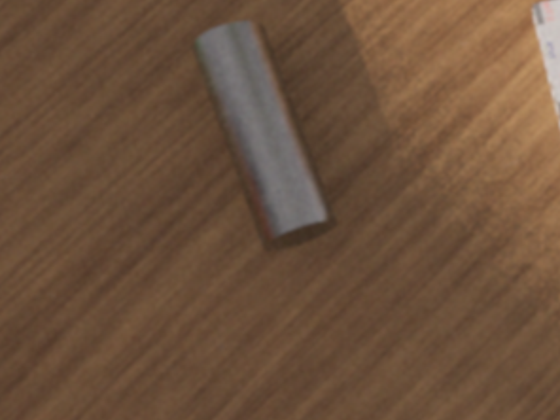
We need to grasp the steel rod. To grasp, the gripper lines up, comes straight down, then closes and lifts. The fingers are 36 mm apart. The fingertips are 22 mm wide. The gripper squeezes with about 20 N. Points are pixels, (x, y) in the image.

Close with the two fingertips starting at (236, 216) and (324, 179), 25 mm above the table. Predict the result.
It slips out of the fingers as they lift.
